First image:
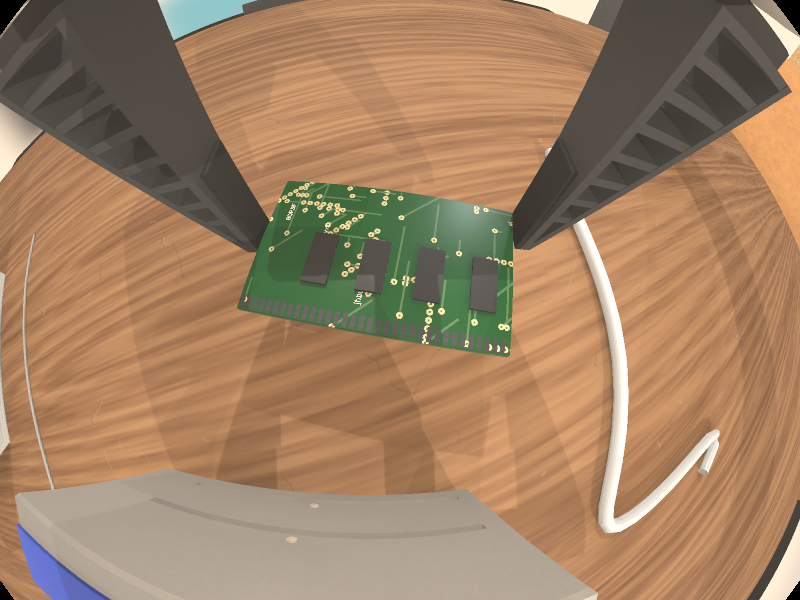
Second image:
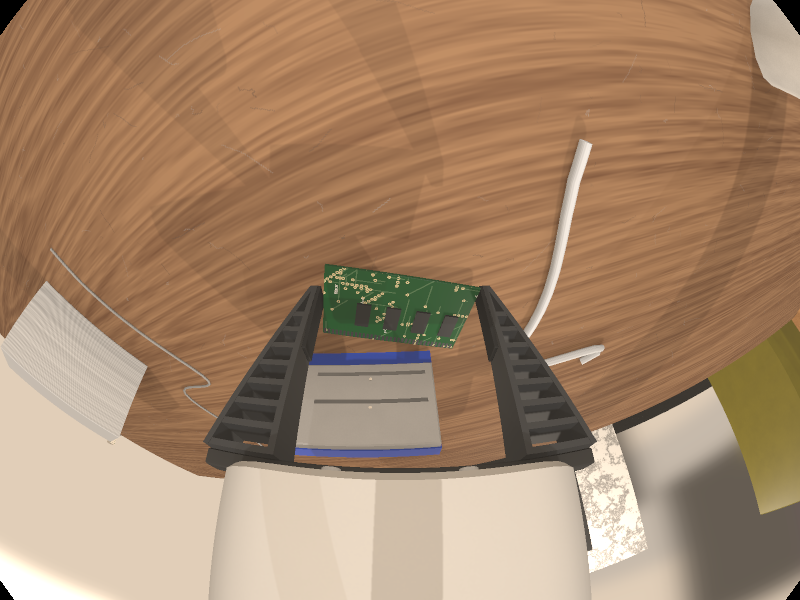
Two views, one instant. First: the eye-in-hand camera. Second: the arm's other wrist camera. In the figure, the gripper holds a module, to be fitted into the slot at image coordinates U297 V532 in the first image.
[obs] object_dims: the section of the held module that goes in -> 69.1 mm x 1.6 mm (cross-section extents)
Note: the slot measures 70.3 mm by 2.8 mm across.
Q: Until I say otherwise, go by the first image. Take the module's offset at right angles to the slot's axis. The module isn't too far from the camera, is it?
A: Yes, it is.
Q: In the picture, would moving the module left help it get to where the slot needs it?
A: Yes
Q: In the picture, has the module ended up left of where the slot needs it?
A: No
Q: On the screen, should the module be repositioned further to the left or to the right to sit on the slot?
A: It should be repositioned further to the left.
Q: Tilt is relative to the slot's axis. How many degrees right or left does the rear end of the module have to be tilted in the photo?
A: 10.9° left.
